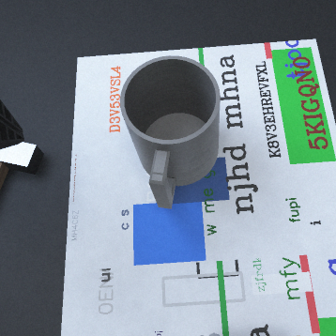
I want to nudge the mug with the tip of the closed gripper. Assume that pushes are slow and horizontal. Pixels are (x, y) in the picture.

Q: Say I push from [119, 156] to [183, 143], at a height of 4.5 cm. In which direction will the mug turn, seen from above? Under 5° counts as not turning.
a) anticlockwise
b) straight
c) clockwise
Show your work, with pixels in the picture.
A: In the picture, it goes mostly right.
The center of mass is at [174, 134].
The push's line passes below the center of mass.
Pushing right, below the center of mass, turns it counterclockwise.
Answer: a
